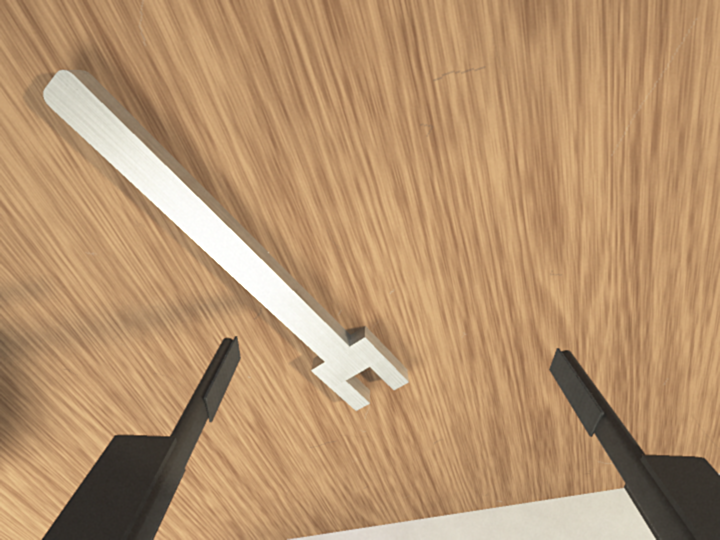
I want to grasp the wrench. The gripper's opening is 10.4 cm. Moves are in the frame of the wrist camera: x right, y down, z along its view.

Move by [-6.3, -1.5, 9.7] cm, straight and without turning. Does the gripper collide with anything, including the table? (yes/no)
yes

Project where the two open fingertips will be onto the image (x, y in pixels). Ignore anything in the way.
[186, 287] and [361, 293]

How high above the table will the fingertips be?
-1.5 cm

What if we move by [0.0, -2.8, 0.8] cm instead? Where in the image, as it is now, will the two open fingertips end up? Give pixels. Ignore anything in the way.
[246, 263] and [540, 274]

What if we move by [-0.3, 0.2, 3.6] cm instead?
[259, 333] and [501, 342]
